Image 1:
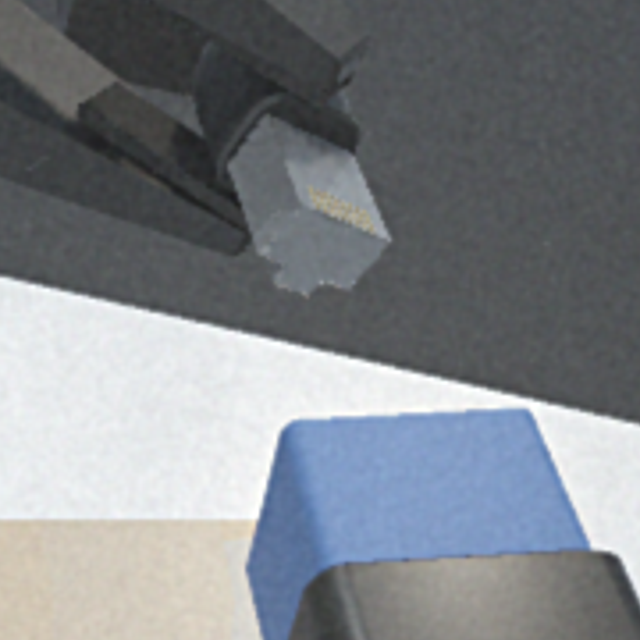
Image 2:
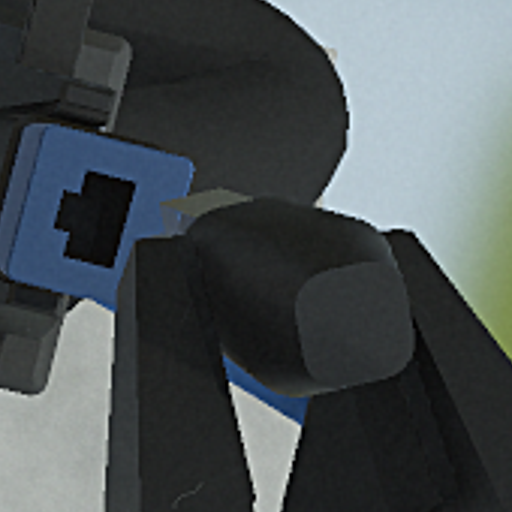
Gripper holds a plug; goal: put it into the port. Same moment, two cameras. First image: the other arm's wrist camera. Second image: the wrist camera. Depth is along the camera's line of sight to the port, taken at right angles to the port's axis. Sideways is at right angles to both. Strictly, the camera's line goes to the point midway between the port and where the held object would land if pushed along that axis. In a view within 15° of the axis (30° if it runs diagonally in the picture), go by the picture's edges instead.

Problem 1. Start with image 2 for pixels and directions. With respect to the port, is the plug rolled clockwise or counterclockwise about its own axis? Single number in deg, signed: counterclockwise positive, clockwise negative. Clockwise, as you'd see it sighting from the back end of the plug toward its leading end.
28
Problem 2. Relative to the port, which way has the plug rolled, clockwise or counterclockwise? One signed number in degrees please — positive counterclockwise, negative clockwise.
28
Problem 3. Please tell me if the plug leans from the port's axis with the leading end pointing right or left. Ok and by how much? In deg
0 deg
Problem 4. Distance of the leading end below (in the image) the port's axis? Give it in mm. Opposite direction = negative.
0
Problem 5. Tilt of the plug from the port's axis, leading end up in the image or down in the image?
Up
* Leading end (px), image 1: [326, 250]
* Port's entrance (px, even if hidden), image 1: [379, 494]
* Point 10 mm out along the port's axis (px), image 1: [353, 414]
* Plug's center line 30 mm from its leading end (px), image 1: [257, 76]
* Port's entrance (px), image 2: [99, 219]
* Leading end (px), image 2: [199, 248]
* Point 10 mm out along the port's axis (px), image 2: [117, 227]
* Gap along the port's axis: 28 mm
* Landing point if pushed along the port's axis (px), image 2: [132, 223]
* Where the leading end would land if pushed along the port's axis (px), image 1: [398, 460]
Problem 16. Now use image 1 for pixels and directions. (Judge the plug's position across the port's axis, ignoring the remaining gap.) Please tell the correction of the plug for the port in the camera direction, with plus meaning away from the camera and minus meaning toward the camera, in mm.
+4 mm
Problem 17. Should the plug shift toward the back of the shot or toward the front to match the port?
Toward the back
